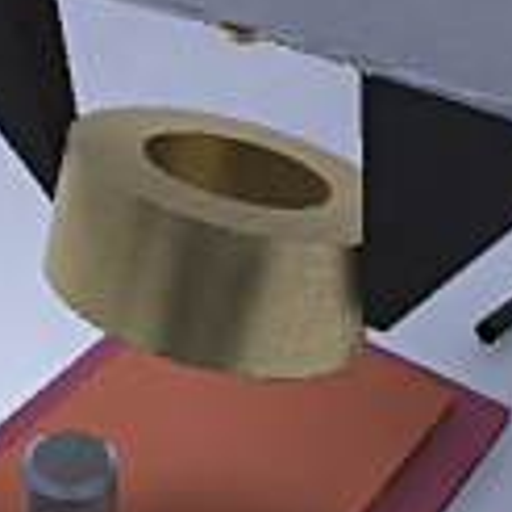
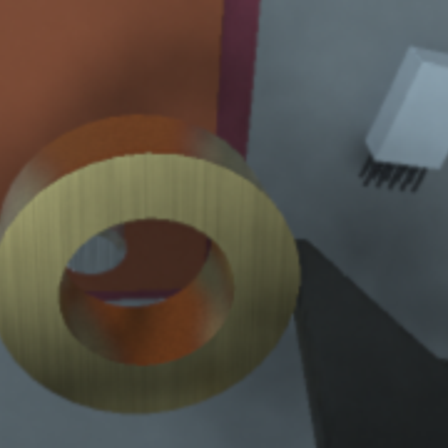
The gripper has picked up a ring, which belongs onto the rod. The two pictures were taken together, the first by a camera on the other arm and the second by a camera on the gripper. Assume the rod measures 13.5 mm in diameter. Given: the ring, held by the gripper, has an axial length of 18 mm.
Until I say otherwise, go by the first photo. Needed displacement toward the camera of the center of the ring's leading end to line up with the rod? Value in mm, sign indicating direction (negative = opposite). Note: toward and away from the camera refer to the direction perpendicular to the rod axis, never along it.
12.8

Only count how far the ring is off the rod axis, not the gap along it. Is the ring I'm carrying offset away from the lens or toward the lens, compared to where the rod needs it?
It's offset away from the lens.

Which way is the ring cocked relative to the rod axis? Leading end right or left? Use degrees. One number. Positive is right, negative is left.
-11
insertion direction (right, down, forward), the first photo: [0.05, 0.70, 0.71]
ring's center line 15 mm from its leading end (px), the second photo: x=145, y=284
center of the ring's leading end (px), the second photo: x=135, y=241
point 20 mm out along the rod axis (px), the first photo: x=68, y=343
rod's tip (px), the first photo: x=70, y=456
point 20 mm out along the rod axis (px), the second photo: x=92, y=329
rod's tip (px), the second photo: x=91, y=254

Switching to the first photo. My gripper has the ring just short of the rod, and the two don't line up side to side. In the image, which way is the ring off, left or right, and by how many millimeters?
Right, 17.7 mm

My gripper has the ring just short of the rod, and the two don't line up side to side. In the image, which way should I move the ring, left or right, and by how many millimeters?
Left, 17.7 mm
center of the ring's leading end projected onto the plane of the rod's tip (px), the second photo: x=129, y=173
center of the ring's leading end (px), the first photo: x=205, y=294
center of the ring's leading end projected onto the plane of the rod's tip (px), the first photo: x=198, y=398

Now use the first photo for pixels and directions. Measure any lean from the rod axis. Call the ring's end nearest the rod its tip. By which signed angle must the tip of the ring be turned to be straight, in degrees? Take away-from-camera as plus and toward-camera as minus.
+13°

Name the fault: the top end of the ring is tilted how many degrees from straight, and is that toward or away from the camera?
13 degrees away from the camera
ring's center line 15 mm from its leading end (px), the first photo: x=232, y=191

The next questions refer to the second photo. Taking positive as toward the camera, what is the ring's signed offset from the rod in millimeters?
+20.4 mm

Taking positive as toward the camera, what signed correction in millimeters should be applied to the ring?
-20.4 mm
